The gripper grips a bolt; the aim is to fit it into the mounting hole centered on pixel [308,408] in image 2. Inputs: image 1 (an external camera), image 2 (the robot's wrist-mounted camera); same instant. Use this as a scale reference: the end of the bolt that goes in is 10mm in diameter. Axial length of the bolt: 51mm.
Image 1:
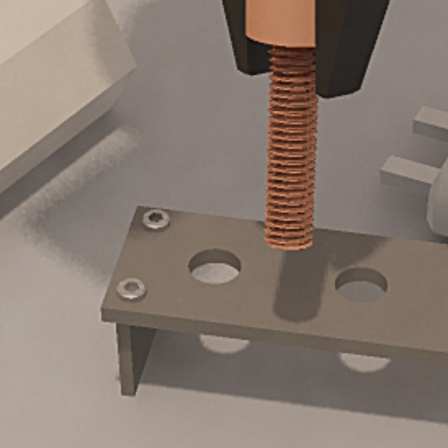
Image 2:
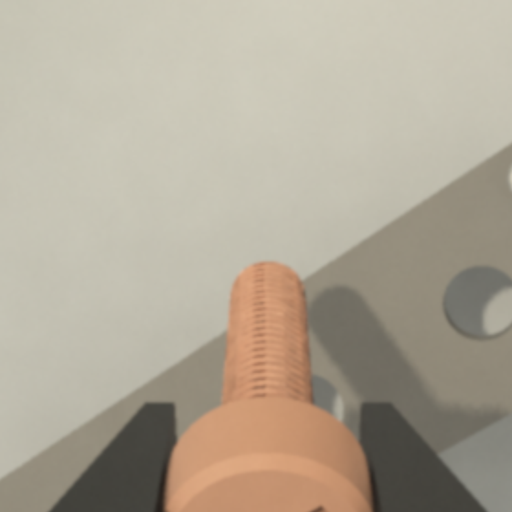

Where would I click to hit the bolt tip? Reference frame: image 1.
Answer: (288, 242)
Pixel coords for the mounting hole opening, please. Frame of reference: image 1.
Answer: (361, 284)
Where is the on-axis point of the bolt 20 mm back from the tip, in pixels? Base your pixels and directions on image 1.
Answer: (291, 144)
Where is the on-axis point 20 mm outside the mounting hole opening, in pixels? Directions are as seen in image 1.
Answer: (364, 211)
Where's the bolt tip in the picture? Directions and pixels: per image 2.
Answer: (268, 293)
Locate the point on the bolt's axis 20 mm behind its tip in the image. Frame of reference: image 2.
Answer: (268, 370)
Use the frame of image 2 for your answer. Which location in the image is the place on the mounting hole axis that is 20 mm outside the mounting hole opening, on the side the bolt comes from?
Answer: (279, 447)
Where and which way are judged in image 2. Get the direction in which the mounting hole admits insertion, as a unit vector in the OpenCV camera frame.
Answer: [0.24, -0.22, 0.95]
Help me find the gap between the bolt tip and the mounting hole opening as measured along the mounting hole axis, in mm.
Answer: 25.0
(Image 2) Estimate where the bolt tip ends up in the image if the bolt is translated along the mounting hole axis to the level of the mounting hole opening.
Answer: (307, 267)
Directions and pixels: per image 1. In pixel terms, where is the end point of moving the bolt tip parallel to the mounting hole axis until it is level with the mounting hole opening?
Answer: (287, 336)
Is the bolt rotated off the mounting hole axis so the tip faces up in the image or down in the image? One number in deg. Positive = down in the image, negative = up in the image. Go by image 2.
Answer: -16
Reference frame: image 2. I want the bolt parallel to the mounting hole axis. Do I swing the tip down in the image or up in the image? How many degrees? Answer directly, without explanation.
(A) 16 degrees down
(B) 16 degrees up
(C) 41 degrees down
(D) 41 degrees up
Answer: A
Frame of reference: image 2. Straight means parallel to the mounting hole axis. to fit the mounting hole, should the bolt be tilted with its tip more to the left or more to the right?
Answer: right
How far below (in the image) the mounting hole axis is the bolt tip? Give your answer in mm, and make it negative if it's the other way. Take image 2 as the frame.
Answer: -22.8
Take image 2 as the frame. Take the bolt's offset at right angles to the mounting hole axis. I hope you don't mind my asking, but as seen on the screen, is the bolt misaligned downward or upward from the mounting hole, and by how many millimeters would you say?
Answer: Upward, 22.8 mm
